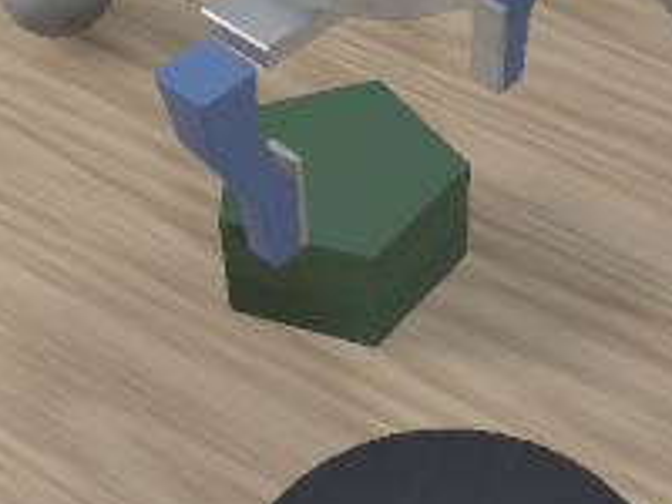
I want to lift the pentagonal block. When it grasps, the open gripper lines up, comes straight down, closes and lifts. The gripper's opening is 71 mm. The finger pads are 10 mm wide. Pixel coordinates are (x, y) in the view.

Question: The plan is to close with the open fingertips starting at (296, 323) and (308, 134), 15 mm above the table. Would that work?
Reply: Yes
